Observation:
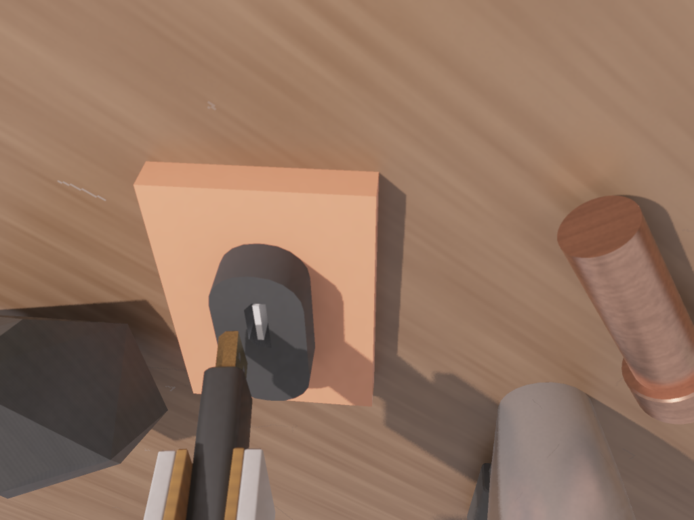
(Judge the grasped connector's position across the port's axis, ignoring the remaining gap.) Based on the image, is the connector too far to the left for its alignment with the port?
Yes
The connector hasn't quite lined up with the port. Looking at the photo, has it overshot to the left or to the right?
It has overshot to the left.
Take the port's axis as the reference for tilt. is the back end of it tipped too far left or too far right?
right
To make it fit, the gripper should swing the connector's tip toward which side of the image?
Right
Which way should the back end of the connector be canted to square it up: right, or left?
It should be canted left.
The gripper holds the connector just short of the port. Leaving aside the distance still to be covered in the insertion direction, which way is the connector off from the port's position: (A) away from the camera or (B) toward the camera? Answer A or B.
A
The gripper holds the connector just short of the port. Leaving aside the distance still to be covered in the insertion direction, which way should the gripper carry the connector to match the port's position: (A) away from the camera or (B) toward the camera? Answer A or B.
B
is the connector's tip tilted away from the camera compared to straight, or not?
no
